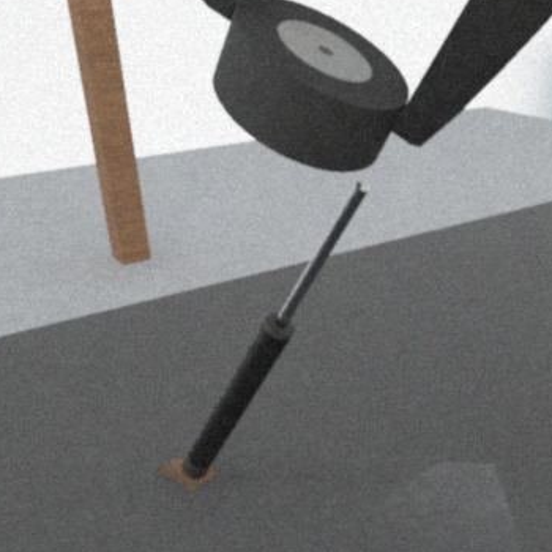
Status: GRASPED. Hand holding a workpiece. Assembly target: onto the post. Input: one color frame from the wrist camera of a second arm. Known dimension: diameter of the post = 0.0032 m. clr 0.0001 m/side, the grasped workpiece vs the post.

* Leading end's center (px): [297, 117]
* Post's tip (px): [364, 183]
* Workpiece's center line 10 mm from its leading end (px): [316, 73]
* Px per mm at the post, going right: 4.7
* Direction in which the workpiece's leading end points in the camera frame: [-0.43, 0.61, 0.67]
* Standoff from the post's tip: 2.9 mm
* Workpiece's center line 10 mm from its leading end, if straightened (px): [315, 77]
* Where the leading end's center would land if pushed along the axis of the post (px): [292, 128]

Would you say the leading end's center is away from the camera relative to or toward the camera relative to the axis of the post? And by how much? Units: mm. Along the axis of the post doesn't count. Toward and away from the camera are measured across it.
3.8 mm away

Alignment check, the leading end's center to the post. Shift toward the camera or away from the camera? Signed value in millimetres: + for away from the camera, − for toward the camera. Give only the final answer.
-3.8

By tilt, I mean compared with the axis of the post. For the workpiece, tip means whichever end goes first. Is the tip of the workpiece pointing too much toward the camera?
Yes

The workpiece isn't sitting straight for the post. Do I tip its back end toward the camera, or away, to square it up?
Toward

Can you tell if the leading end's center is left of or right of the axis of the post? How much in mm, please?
18.8 mm left

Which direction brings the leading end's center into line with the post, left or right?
Right
